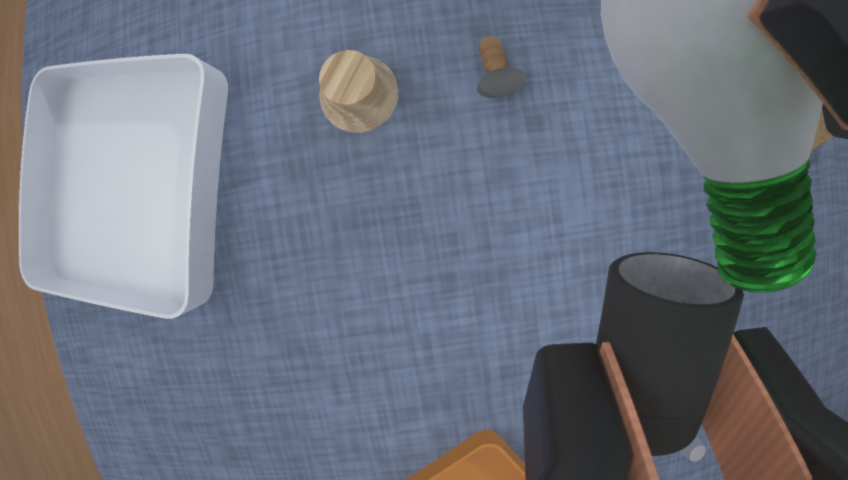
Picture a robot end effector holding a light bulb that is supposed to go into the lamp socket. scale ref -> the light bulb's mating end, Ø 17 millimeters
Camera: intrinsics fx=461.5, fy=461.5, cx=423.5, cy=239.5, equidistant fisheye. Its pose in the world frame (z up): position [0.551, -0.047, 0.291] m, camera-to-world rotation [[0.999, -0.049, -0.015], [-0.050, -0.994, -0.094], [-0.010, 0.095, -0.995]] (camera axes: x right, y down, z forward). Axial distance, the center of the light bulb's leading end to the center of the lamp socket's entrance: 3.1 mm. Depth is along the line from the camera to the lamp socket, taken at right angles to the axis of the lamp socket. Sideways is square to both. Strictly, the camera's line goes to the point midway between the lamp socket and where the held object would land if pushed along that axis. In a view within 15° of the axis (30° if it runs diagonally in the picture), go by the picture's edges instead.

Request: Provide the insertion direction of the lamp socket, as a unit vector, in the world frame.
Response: [-0.05, -0.97, -0.24]
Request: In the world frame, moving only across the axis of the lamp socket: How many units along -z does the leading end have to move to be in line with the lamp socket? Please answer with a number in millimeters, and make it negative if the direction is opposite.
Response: 3.4
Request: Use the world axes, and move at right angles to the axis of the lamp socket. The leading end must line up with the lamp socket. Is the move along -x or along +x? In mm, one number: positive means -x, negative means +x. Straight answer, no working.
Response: 14.5
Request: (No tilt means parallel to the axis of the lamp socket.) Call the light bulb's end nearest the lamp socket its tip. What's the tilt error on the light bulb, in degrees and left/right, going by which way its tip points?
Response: 18° right
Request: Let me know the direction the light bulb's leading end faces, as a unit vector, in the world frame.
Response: [0.33, -0.92, -0.21]
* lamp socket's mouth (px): (677, 276)
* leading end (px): (766, 264)
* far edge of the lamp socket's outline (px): (686, 258)
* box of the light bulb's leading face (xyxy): [720, 240, 811, 292]
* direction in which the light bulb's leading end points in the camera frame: [0.38, 0.88, 0.29]
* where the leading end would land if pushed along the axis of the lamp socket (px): (761, 282)
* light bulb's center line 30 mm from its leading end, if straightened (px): (793, 64)
